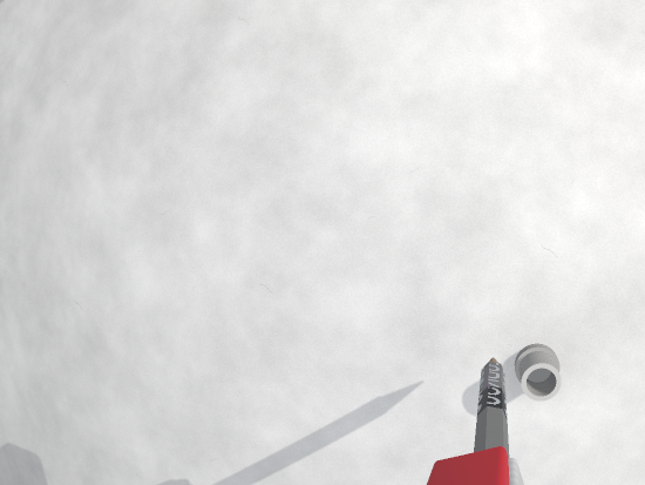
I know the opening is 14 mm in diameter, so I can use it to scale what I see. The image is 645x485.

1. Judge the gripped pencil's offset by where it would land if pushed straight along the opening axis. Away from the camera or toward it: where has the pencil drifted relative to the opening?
Toward it
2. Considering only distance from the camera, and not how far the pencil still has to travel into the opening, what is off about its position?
It is too close to the camera
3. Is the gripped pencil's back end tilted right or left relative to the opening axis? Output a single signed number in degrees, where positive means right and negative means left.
0
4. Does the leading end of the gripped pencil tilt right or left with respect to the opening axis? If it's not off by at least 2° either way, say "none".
none
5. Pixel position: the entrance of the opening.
(541, 382)
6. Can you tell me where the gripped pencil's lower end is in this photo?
(493, 358)
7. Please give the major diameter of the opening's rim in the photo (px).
30
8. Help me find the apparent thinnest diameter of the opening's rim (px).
28
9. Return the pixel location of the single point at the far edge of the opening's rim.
(543, 396)
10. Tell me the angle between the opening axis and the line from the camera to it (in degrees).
19
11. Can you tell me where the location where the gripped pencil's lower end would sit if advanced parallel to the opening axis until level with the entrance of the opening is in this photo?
(493, 354)
